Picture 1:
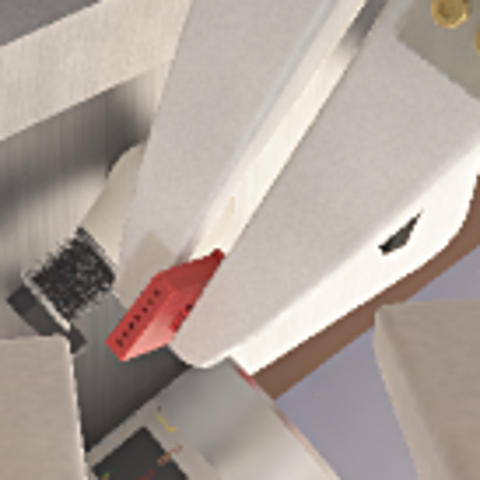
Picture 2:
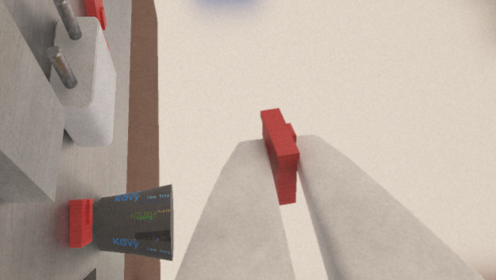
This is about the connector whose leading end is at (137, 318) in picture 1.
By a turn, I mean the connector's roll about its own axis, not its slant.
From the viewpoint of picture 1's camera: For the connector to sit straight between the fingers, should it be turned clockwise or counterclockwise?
Counterclockwise

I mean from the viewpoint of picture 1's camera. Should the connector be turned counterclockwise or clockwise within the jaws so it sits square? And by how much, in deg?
Counterclockwise, 6 deg
